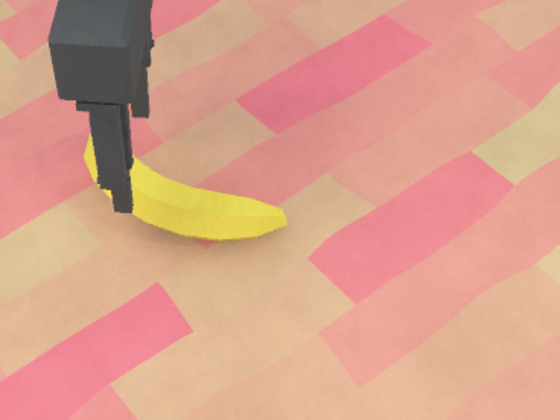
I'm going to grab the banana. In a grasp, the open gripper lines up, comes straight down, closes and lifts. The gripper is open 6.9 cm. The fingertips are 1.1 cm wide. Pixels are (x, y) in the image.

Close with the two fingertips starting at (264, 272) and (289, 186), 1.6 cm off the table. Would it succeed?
No
